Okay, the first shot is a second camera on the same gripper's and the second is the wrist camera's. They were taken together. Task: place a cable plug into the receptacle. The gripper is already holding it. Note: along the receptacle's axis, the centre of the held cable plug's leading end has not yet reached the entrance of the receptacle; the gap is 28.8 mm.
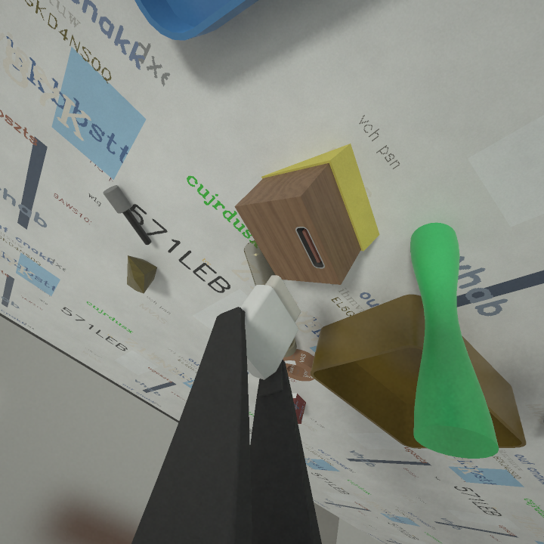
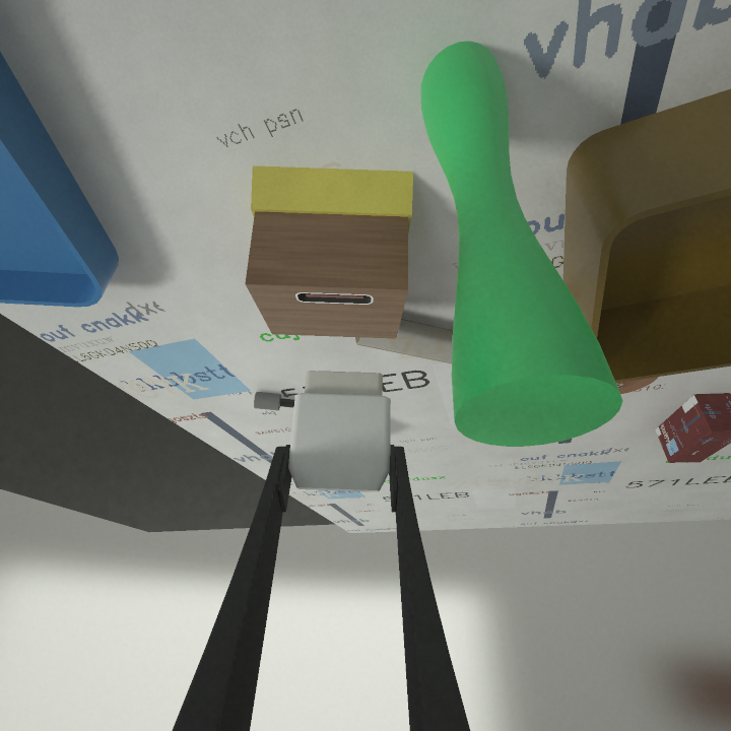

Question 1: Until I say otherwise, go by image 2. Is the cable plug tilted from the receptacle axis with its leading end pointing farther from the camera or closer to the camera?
Farther

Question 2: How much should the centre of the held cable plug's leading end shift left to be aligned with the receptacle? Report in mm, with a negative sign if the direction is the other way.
5

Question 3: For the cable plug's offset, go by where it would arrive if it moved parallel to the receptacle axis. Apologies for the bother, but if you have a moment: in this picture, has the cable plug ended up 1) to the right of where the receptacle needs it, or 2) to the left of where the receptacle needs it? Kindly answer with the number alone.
1

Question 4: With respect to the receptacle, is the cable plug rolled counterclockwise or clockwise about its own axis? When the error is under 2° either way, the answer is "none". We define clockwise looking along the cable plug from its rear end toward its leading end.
none
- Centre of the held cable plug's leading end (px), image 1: (286, 294)
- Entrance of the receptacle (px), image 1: (310, 248)
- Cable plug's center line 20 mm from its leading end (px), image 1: (266, 326)
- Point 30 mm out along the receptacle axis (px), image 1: (281, 289)
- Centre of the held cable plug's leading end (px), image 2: (344, 374)
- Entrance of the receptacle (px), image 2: (334, 298)
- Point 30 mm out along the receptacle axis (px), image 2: (329, 376)
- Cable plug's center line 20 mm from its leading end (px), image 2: (341, 431)
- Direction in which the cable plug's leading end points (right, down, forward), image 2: [0.03, -0.94, 0.35]
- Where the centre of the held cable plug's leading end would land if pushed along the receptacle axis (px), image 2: (348, 299)
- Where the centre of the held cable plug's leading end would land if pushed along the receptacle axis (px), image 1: (313, 255)
